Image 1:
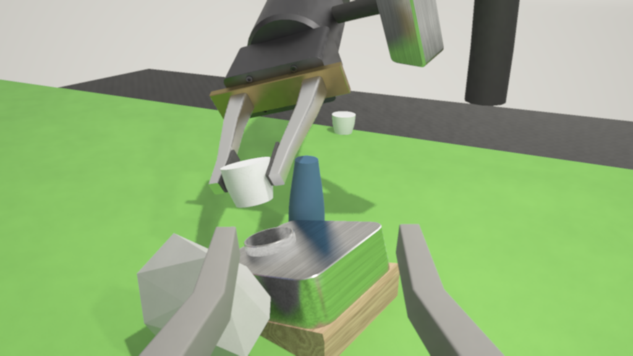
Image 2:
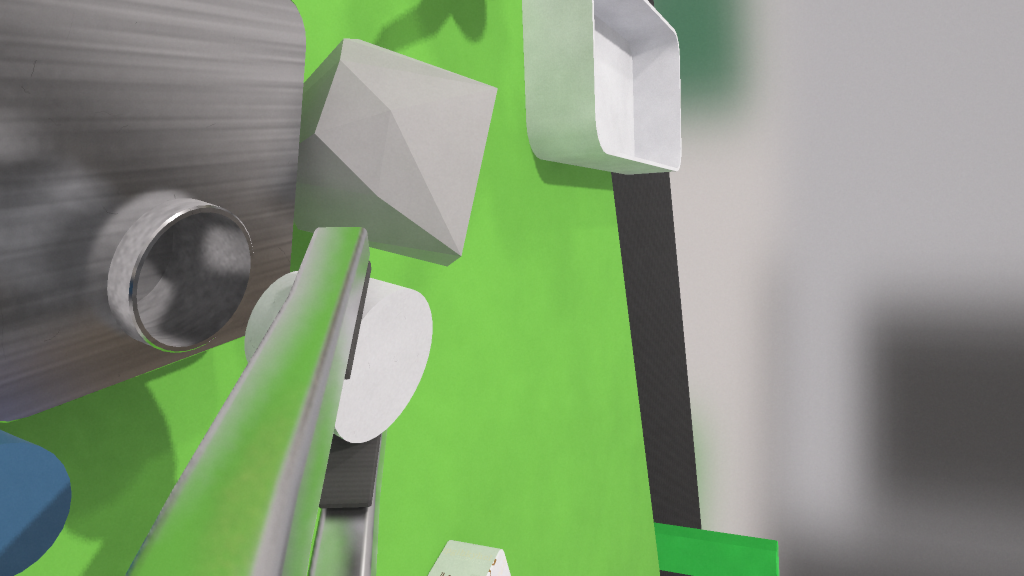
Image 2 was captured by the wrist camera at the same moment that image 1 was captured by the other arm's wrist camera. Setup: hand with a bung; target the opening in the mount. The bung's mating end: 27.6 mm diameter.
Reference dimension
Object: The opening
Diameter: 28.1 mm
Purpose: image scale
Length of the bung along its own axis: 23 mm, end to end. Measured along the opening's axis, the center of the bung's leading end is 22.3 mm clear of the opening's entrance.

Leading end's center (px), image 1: (254, 201)
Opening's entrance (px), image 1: (268, 236)
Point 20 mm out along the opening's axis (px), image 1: (260, 204)
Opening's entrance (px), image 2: (198, 280)
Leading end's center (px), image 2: (288, 324)
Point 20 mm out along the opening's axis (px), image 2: (275, 309)
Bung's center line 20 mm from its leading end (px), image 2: (371, 359)
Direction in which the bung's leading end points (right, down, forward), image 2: [-0.87, -0.30, 0.38]
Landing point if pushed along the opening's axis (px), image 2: (203, 292)
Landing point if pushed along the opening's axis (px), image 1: (263, 236)

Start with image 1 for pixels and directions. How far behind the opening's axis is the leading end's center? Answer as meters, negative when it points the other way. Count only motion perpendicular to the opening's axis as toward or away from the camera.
0.0013

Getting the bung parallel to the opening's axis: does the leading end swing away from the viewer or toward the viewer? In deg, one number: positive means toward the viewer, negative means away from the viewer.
-2.0

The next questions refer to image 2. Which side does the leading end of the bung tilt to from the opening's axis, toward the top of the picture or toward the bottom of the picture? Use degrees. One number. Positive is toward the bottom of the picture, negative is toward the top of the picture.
-1.7

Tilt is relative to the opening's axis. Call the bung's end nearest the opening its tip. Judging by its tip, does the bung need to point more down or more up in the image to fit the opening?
down

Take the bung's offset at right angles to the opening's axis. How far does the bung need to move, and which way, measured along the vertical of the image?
1.9 mm toward the top

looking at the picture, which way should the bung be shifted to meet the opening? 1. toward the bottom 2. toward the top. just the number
2
